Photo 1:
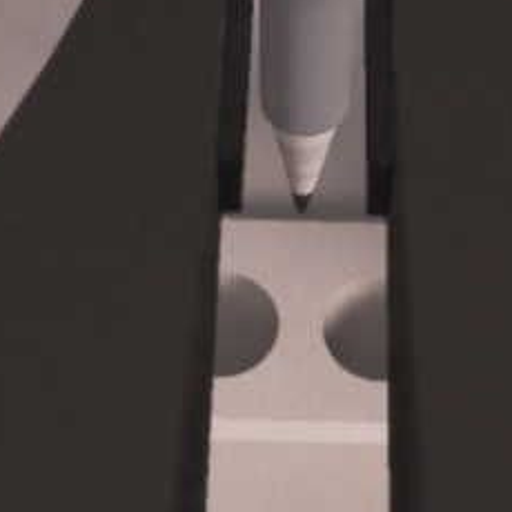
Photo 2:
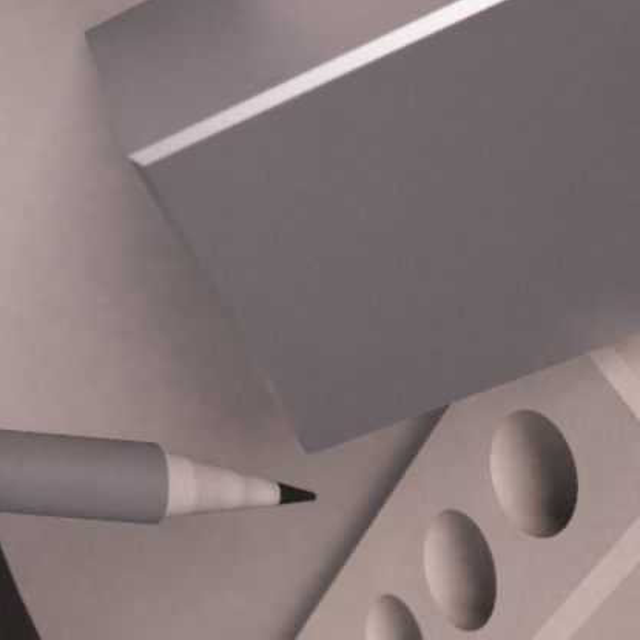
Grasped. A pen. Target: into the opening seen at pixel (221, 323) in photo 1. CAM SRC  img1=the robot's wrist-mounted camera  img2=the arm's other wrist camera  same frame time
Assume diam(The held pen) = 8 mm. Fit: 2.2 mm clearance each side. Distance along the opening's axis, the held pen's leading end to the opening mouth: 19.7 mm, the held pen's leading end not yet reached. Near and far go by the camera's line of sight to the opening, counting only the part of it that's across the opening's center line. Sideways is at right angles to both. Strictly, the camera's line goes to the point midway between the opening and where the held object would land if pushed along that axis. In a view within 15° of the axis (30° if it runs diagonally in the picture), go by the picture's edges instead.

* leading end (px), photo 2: (314, 496)
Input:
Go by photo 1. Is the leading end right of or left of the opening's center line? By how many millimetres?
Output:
right, 8 mm
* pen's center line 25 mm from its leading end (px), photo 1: (306, 48)
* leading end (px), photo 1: (301, 210)
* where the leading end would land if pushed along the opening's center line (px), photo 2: (485, 510)
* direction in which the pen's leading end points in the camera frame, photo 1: [-0.01, 0.70, 0.72]
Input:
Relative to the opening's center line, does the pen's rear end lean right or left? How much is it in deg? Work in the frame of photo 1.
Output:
0 degrees
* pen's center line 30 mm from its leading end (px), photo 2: (39, 473)
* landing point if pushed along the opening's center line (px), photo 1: (299, 312)
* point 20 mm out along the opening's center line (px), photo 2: (288, 556)
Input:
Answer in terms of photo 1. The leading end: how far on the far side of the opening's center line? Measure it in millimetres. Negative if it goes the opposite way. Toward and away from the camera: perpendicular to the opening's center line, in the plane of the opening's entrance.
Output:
1
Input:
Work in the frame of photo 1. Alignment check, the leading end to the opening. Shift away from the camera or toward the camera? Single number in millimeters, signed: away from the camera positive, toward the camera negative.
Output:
-1
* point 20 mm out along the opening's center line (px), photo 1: (215, 219)
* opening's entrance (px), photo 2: (458, 569)
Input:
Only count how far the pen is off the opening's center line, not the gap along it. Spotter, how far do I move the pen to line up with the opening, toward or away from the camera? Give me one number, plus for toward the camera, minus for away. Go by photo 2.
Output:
-6 mm
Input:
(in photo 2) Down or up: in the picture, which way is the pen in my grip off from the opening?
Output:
up
